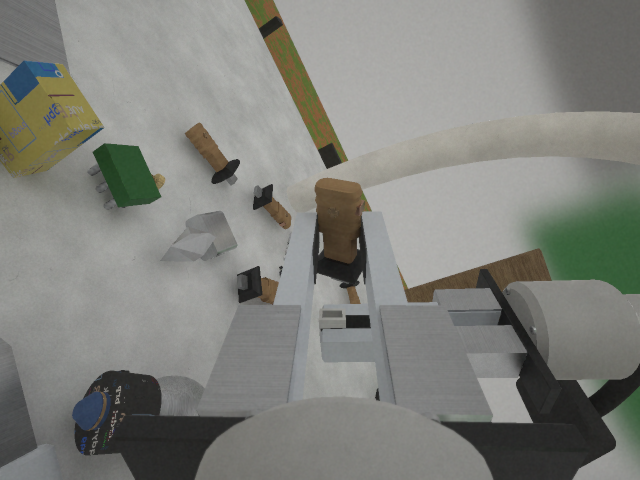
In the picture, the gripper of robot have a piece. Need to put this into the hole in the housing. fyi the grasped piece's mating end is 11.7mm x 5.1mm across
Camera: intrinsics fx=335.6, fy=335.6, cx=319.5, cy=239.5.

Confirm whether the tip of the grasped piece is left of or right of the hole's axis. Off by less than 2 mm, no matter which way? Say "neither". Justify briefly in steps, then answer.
Tip at (341, 278), hole at (332, 314)
Gap along the axis ≈ 29.3 mm
Pushed straight in, it lands at (342, 314)
Its miss has a component of 9.8 px right
Scale that way ≈ 1.55 px/mm
Offset = 9.8 / 1.55 = 6.3 mm
Answer: right
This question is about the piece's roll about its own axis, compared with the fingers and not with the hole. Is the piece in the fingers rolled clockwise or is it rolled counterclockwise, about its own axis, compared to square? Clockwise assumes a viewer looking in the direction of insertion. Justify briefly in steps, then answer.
Across its tip, its midline runs from (332, 276) to (350, 281)
Square in the fingers, that would run from (332, 278) to (350, 278)
So it's rolled about 24° clockwise
Answer: clockwise
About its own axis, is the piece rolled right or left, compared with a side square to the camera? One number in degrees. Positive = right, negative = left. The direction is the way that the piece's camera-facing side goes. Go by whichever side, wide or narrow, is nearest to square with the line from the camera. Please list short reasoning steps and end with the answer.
Across its tip, its midline runs from (332, 276) to (350, 281)
Square to the camera, that would run from (332, 279) to (350, 278)
So it's rolled about 25° left
Answer: -25
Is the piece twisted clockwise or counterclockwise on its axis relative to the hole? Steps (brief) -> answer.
Across its tip, its midline runs from (332, 276) to (350, 281)
Matched to the hole, that would run from (332, 278) to (350, 278)
So it's rolled about 24° clockwise
Answer: clockwise
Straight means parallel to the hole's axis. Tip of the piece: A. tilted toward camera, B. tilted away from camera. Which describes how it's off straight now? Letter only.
B
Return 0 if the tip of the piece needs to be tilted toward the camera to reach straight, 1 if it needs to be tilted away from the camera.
0
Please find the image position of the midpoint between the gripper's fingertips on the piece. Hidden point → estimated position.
(339, 227)
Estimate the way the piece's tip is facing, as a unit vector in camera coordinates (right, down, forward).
[0.07, 0.79, 0.61]
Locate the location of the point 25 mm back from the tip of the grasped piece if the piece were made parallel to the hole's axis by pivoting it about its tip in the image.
(340, 243)
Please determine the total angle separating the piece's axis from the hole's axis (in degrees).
6°
